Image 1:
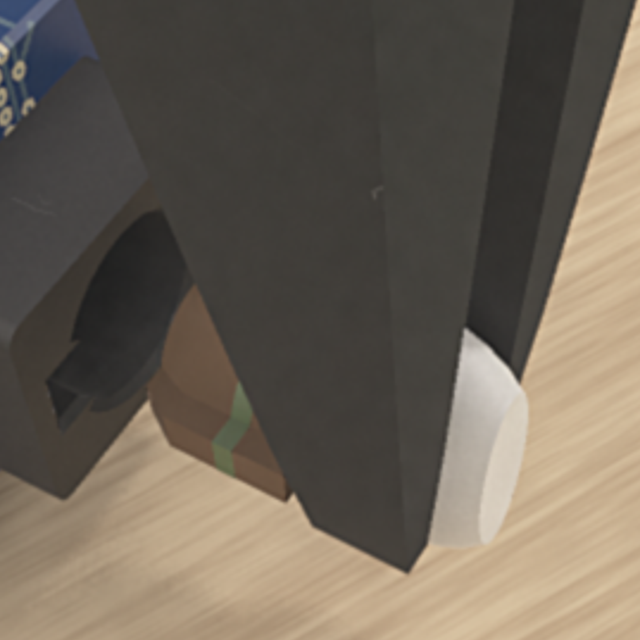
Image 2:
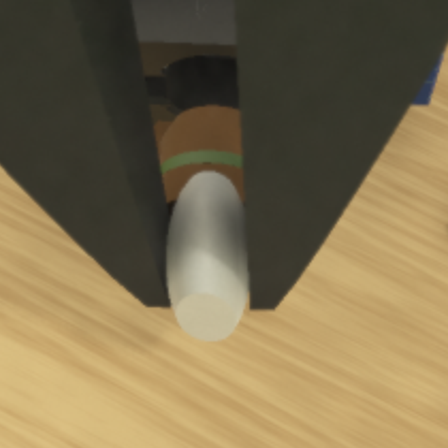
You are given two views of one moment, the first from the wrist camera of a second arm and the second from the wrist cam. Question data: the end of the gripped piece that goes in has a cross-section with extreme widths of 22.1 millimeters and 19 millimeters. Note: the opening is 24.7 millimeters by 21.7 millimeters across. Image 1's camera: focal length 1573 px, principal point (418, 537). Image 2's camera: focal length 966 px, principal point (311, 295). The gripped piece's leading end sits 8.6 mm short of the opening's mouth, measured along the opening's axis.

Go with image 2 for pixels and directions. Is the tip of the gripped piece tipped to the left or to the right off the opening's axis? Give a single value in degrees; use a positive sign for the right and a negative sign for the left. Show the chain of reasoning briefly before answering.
Tip at (217, 128)
30 mm back along its center line: (208, 289)
If it were straight, that would be at (208, 289)
The difference has a component of 0.3 px to the left
At about 6.13 px/mm, that's 0.3 / 6.13 = 0.0 mm
Its tail end leans asin(0.0 / 30) = 0° that way
Final answer: 0
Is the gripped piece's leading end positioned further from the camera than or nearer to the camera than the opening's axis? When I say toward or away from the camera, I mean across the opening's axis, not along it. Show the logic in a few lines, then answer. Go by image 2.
Image 2: tip at (217, 128), opening at (219, 93)
Image 1: tip at (203, 329), opening at (136, 310)
Let g be the gap along the axis, d the offset away from image 2's camera, and s the offset to the right in image 2
s ≈ 0.0 mm
In image 2 it looks 6.2 mm out along the axis: 0.85 g + 0.53 d = 6.2
In image 1 it looks -1.2 mm across the axis (down is positive): 0.58 d - 0.82 s = -1.2
Solving: g = 8.6 mm, d = -2.1 mm
Final answer: nearer
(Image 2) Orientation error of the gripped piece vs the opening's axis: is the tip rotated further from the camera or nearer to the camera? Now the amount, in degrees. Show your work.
If it were straight, the gripped piece would be seen about 60° from end-on
It's seen about 60° from end-on
Its tail end leans 60 - 60 = 0°
Final answer: 0°
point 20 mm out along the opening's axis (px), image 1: (297, 386)
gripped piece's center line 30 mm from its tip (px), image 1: (457, 450)
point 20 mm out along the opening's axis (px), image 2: (213, 192)
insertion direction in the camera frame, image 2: [0.01, -0.94, 0.35]
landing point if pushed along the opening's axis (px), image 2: (219, 86)
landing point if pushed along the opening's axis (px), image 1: (134, 297)
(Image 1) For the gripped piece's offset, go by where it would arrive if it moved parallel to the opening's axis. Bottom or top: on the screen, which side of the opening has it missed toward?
top
